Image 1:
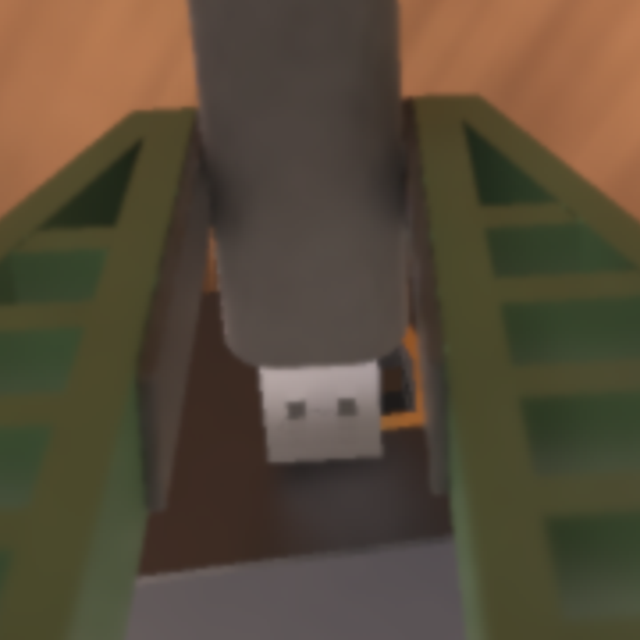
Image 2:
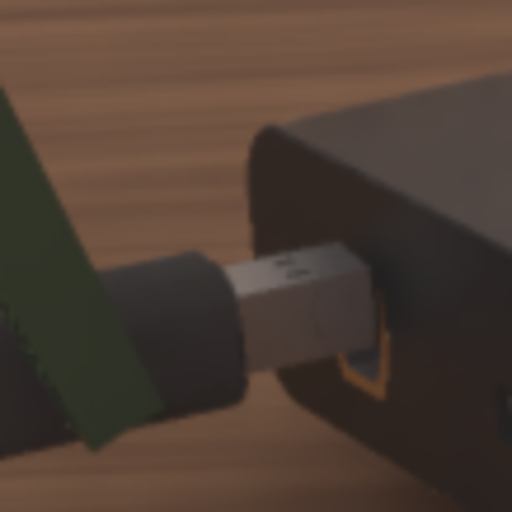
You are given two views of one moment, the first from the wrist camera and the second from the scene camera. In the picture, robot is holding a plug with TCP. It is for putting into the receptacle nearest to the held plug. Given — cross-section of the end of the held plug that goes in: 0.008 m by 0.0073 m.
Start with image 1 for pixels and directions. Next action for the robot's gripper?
Swing the plug's back end 8 degrees left, pivoting on its tip. Shift the plug 3 mm right and 3 mm away from the camera. Then push it straight in.
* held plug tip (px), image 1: [325, 420]
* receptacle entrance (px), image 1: [358, 376]
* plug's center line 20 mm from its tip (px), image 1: [311, 221]
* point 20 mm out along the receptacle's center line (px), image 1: [309, 188]
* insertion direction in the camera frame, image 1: [0.14, 0.81, 0.57]
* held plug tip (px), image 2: [360, 295]
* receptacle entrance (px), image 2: [359, 332]
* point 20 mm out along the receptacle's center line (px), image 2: [140, 387]
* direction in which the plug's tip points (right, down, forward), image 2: [0.91, -0.15, 0.38]
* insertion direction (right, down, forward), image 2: [0.85, -0.15, 0.50]
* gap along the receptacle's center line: 1 mm
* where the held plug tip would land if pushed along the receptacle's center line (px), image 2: [367, 293]
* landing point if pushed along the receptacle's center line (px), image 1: [326, 426]
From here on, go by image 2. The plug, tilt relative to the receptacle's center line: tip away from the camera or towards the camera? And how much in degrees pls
7 degrees towards
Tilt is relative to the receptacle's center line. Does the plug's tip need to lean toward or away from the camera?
It needs to lean away from the camera.
